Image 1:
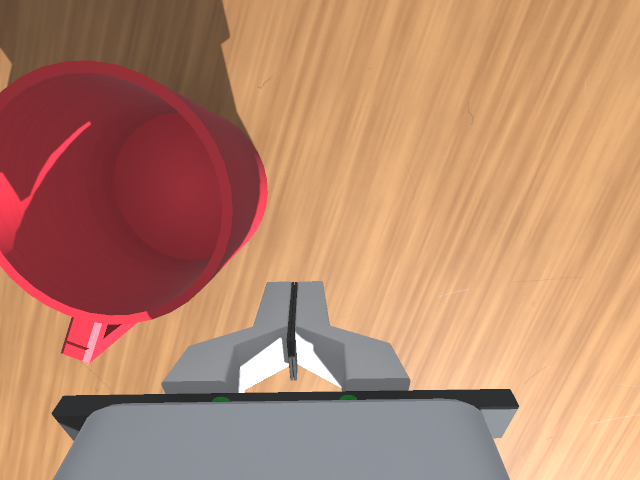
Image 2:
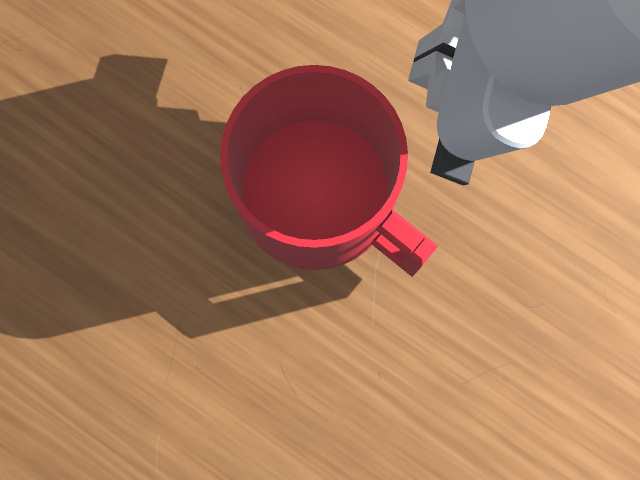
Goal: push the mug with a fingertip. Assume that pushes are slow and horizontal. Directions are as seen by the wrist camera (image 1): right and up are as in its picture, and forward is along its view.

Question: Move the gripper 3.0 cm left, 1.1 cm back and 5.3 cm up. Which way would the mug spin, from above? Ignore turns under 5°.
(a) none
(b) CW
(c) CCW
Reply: c

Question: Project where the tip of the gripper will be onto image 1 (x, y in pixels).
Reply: (214, 164)

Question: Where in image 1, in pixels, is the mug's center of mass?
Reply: (160, 204)

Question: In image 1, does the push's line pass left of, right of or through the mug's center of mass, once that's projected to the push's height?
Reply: Right of it

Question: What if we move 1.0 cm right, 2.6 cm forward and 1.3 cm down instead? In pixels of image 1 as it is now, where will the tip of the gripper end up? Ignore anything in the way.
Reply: (320, 319)

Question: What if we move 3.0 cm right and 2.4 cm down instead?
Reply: (370, 361)

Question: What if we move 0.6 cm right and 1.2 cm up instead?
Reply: (311, 272)

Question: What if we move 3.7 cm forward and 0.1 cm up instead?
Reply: (301, 286)
